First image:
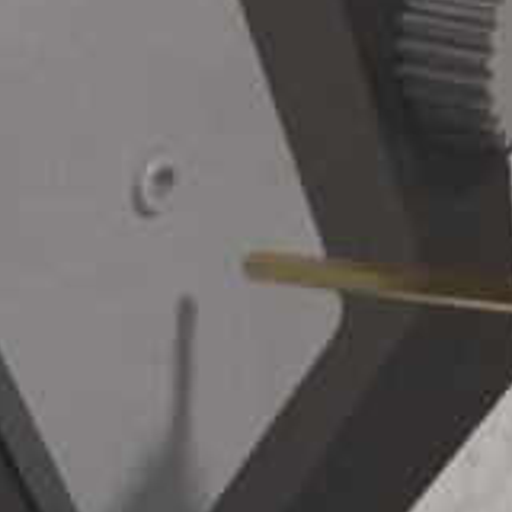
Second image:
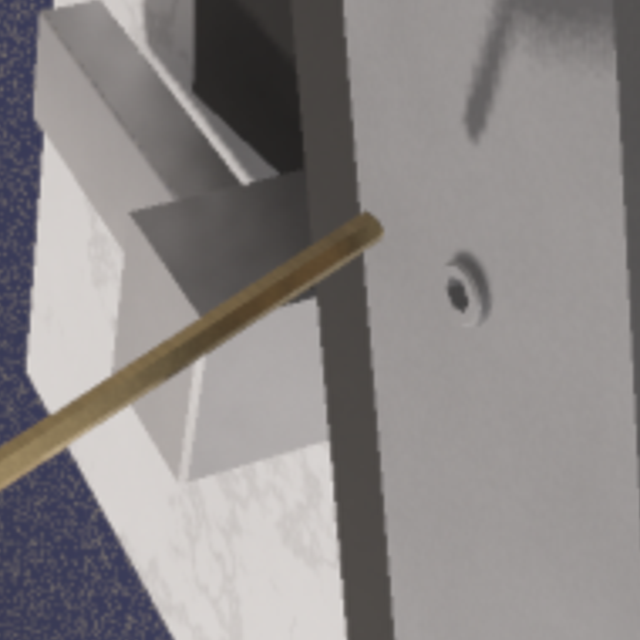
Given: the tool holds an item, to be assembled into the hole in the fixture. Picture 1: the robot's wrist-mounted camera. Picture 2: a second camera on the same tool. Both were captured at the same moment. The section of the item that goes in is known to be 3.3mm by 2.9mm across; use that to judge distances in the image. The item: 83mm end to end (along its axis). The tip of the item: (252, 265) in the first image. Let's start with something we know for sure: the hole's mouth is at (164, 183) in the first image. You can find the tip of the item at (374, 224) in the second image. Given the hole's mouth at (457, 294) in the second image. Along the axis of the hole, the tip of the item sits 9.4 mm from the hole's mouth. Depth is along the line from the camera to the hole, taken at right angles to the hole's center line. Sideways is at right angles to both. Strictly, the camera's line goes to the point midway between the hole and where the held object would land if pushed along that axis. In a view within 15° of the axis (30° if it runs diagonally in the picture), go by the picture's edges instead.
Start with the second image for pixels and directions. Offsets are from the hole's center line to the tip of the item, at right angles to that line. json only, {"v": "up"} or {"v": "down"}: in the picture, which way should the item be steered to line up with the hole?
{"v": "down"}

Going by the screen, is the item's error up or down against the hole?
The error is up on the screen.

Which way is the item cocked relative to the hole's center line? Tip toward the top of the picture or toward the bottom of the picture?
up

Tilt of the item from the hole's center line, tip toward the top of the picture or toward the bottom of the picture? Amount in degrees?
up, 16°

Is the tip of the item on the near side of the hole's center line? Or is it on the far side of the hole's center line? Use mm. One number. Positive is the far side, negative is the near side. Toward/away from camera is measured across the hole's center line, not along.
-4.7

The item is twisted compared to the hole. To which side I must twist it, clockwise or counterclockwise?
Counterclockwise

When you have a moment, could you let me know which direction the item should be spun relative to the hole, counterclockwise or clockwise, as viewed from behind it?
Counterclockwise

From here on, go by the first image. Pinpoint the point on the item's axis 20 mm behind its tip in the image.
(375, 279)

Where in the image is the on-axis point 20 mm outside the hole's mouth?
(310, 218)

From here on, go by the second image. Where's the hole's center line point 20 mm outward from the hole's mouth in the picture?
(287, 341)

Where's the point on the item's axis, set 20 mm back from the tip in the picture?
(218, 326)

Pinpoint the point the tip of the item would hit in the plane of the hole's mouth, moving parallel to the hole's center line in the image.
(453, 204)

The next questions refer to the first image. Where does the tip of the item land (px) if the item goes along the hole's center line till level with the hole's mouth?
(186, 248)
